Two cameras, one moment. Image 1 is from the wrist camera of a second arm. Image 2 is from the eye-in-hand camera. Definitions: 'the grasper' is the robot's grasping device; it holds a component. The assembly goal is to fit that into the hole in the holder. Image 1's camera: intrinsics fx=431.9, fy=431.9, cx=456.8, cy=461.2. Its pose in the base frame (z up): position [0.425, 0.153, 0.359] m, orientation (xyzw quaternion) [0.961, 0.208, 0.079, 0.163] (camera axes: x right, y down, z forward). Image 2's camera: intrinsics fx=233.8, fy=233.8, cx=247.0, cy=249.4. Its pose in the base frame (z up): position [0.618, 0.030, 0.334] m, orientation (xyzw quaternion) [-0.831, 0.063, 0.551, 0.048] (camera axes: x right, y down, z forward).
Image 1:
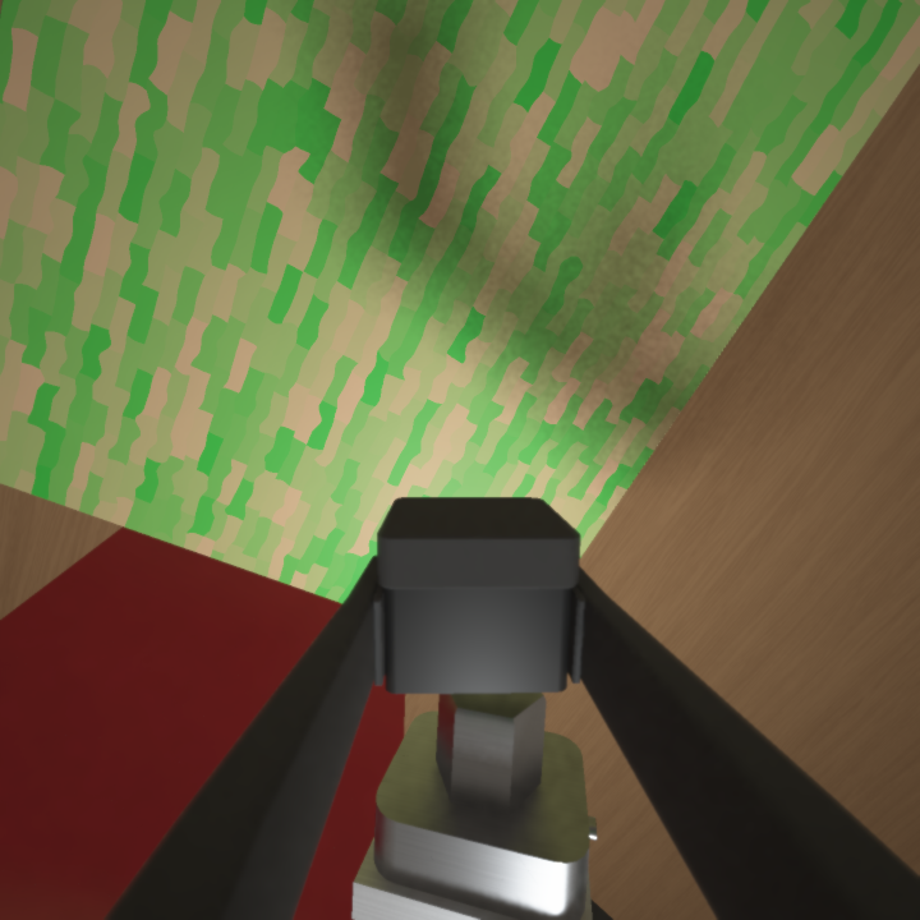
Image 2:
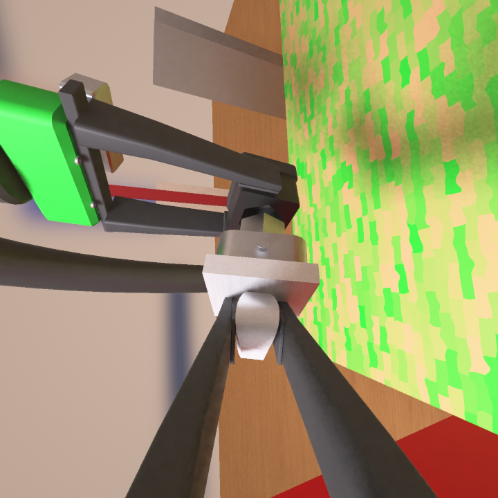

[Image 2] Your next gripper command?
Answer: Swing the component's back end 5° right, pivoting on its tip. Twist it 15° clockwise, as seen from its back end. Shift the component 1 mm left and 6 mm away from the camera. Then push it straight in.
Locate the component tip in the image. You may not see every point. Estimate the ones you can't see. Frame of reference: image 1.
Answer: [491, 686]
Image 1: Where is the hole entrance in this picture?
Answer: [471, 646]
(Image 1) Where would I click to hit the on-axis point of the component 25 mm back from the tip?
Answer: [487, 769]
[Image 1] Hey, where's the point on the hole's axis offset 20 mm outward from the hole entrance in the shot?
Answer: [470, 710]
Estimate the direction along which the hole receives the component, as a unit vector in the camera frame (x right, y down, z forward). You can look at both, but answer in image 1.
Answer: [0.01, -0.99, -0.13]
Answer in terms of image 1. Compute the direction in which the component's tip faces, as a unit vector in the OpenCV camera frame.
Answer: [0.05, -1.00, -0.06]
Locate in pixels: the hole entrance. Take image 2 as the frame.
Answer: [260, 220]
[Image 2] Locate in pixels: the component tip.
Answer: [262, 227]
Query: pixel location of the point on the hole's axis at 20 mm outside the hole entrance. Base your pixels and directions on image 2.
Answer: [261, 243]
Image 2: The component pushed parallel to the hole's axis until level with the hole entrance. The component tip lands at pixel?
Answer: [261, 214]
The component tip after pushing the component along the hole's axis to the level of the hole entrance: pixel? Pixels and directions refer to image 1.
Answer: [492, 648]
